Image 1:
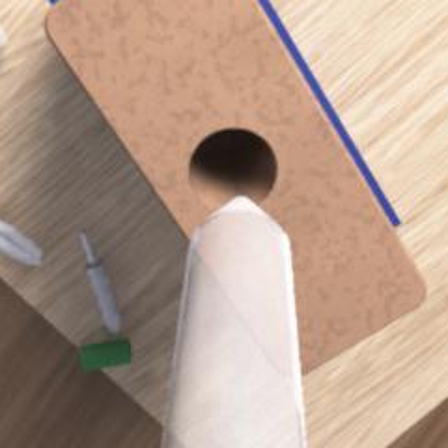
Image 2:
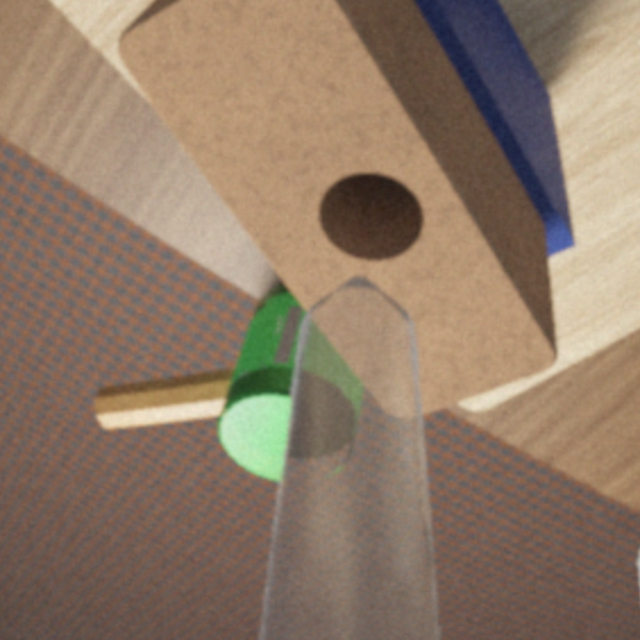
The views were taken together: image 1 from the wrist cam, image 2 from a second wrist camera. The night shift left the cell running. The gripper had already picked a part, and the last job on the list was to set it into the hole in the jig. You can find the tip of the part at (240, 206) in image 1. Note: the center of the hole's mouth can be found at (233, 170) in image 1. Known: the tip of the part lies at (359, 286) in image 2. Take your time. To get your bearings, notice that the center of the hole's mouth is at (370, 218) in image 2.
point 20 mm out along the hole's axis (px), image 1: (239, 198)
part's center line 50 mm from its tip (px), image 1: (236, 356)
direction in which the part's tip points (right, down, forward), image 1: [0.00, -0.35, 0.94]
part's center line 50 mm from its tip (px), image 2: (354, 446)
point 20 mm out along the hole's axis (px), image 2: (360, 270)
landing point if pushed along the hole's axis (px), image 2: (372, 218)
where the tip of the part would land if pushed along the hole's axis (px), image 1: (231, 170)
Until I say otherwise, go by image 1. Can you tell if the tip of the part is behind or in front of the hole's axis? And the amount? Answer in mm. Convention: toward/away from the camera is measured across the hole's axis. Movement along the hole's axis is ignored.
in front, 0.2 mm
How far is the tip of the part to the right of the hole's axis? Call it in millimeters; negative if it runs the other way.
-0.3
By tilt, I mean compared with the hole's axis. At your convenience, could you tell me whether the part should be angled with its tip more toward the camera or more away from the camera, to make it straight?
Away
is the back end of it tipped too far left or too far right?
left
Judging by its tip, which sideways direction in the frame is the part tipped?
Right
